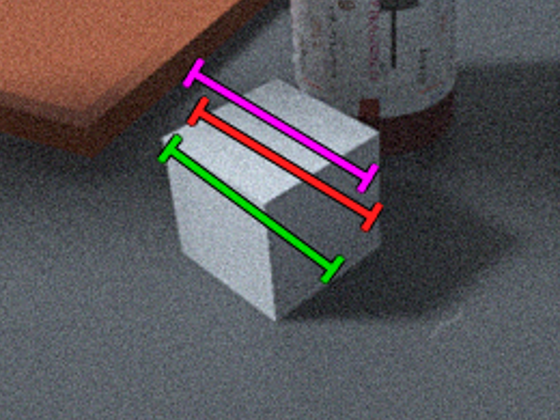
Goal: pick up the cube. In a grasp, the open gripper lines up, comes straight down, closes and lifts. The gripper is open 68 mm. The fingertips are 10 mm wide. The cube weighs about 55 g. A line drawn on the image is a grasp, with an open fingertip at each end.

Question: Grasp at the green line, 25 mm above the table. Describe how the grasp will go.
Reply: It's held firmly, and lifts cleanly.
